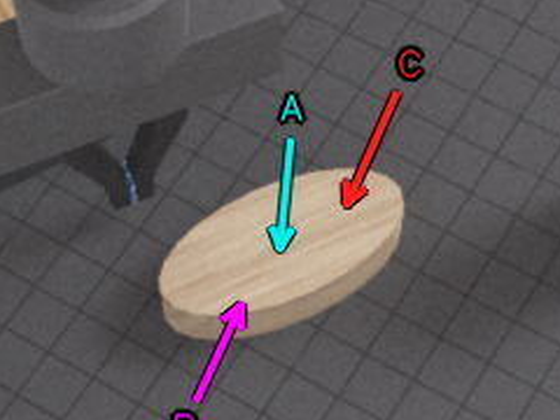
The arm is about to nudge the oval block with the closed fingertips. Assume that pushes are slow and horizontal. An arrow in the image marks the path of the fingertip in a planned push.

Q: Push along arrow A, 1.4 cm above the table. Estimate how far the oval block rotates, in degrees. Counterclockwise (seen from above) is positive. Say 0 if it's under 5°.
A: 0
